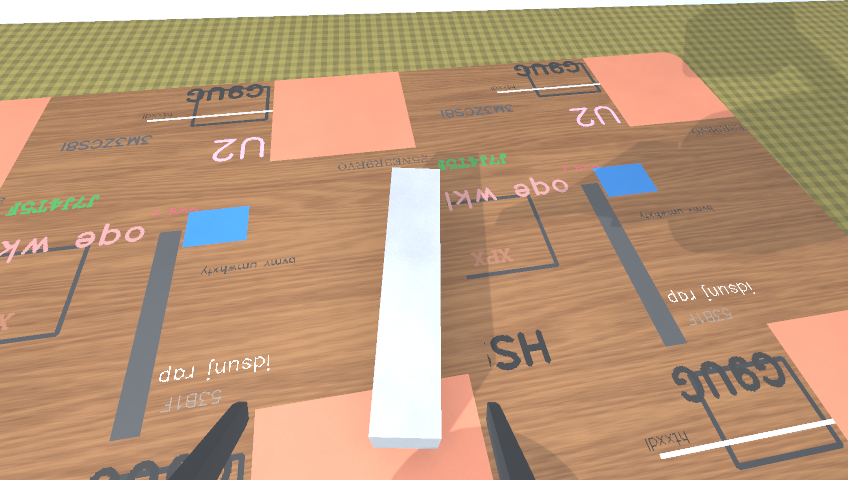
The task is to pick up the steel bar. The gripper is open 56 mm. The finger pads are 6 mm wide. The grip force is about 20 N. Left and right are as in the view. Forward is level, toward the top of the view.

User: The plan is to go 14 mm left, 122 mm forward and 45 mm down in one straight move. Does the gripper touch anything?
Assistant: No.
